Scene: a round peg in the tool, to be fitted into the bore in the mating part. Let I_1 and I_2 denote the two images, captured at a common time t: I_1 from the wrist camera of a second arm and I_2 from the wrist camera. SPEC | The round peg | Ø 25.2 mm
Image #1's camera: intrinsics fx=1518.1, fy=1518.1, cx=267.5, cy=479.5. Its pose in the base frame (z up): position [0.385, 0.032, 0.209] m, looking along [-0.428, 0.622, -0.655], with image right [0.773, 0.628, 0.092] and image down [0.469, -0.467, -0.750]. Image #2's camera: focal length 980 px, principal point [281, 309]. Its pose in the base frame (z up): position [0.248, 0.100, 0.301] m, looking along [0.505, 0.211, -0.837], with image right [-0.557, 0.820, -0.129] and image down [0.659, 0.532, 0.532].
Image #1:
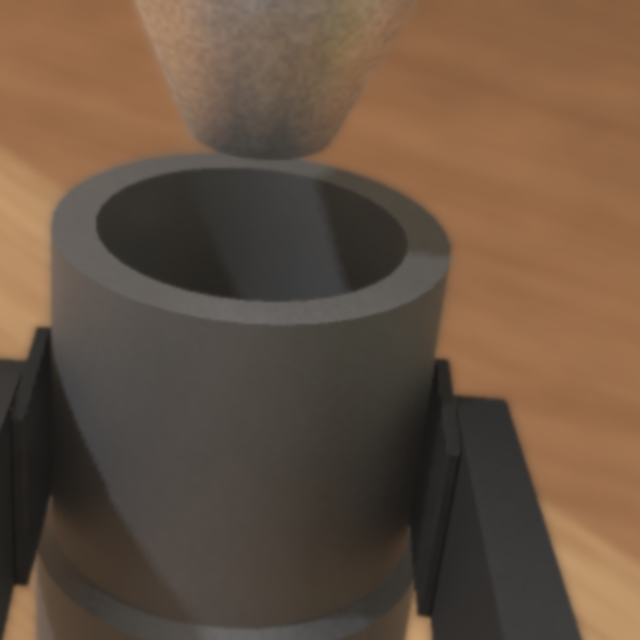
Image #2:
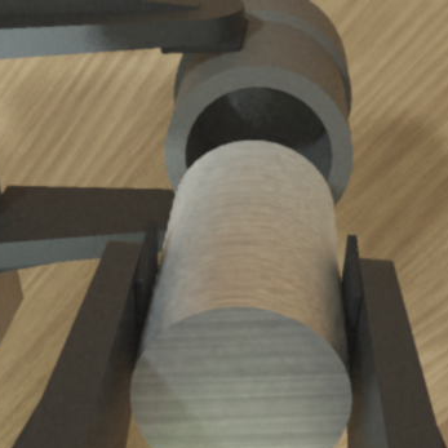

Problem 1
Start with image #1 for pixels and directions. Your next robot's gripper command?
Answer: It's lined up and straight, so guide it straight in.

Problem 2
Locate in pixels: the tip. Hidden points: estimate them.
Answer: [260, 131]

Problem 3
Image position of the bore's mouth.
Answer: [252, 229]

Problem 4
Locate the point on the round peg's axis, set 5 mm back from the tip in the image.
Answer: [265, 70]

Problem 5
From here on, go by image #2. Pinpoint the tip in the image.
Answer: [256, 177]

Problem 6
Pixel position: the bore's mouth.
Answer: [258, 158]

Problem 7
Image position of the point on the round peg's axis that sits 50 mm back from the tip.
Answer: [245, 337]

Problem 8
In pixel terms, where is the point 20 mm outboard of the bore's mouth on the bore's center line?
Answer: [255, 206]

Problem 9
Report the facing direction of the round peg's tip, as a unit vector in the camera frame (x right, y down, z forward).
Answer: [0.01, -0.52, 0.86]

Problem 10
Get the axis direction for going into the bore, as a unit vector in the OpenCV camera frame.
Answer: [0.01, -0.52, 0.86]

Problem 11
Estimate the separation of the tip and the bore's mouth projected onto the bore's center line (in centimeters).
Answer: 0.86 cm

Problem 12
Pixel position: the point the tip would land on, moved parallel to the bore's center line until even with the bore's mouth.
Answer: [257, 158]

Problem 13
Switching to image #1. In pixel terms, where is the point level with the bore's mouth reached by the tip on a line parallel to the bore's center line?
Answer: [252, 229]
